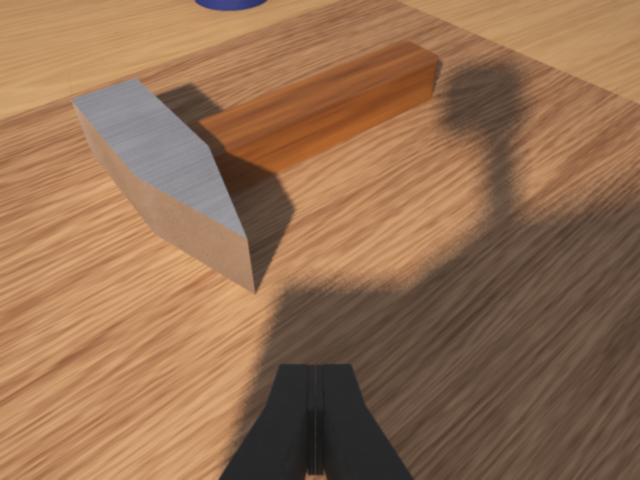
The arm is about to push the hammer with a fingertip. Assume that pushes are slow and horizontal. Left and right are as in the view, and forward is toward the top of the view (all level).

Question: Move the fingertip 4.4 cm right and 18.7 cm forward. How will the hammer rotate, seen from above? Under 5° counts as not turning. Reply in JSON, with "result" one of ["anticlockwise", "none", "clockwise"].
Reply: {"result": "anticlockwise"}
